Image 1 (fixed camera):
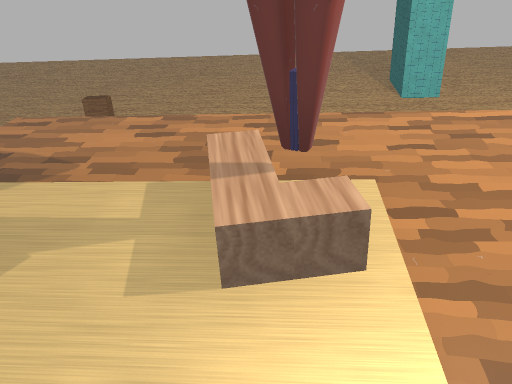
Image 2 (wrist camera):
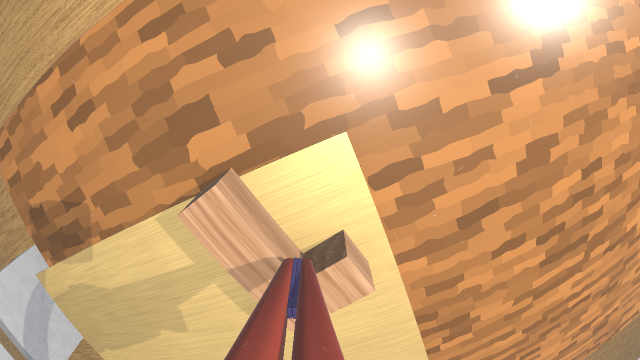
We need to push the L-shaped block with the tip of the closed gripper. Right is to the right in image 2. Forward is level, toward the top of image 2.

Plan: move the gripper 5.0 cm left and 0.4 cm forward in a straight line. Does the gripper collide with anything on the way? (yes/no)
no
